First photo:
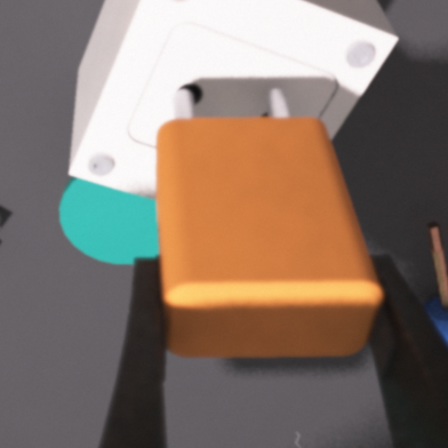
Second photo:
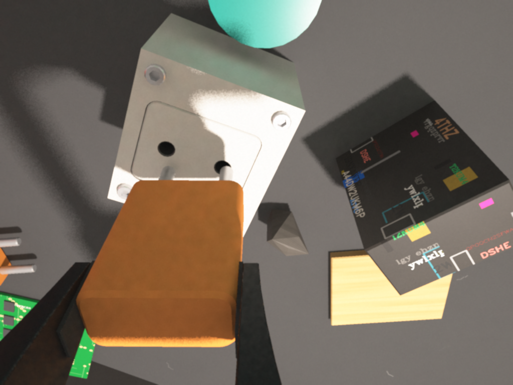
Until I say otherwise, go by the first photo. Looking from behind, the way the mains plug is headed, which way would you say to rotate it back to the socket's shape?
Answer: Clockwise.
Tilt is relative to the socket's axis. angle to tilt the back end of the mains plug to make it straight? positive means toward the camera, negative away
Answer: +2°
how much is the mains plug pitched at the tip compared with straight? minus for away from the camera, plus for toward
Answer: +2°
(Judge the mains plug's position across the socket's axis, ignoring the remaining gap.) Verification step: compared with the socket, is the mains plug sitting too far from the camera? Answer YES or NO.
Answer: NO
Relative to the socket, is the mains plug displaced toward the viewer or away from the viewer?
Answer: Toward the viewer
